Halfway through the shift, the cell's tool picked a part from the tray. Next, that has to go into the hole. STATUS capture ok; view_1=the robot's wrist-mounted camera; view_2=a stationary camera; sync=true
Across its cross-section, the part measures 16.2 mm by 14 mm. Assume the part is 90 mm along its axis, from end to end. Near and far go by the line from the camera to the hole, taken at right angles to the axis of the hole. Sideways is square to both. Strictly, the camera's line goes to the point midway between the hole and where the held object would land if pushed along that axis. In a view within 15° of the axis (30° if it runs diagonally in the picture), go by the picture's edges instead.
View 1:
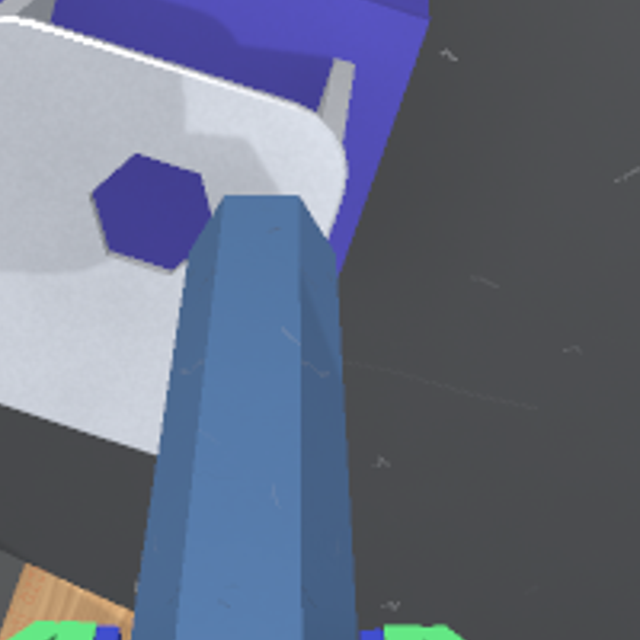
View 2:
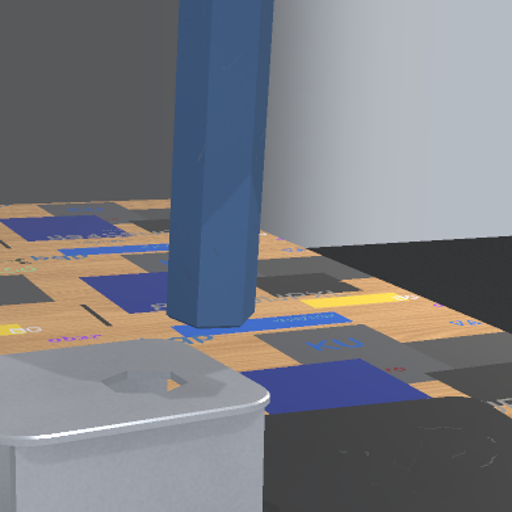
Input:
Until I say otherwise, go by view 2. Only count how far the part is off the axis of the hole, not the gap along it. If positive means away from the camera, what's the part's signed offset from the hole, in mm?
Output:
-9.6 mm
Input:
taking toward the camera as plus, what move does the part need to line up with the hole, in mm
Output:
-9.6 mm
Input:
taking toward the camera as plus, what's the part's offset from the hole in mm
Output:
+9.6 mm
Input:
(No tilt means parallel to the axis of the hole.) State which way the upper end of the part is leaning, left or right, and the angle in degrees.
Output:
Right, 2 degrees
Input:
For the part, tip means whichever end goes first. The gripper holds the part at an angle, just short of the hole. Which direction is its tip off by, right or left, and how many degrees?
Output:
Left, 2 degrees
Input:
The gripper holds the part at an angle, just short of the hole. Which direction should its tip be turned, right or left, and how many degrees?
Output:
Right, 2 degrees
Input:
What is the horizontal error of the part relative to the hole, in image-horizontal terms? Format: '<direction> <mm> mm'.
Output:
right 12.0 mm
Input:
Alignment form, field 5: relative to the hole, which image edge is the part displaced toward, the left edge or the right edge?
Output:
Right edge
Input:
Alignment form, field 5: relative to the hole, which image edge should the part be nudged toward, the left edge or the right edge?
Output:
Left edge
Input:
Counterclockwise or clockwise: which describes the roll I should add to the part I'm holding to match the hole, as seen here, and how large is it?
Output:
Clockwise, 17°.
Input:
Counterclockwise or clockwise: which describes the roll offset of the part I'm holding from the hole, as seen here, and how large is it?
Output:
Counterclockwise, 17°.
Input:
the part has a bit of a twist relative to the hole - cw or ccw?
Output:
ccw
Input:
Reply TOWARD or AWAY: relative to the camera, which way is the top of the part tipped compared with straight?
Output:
TOWARD
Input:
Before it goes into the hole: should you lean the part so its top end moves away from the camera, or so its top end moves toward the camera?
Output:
away
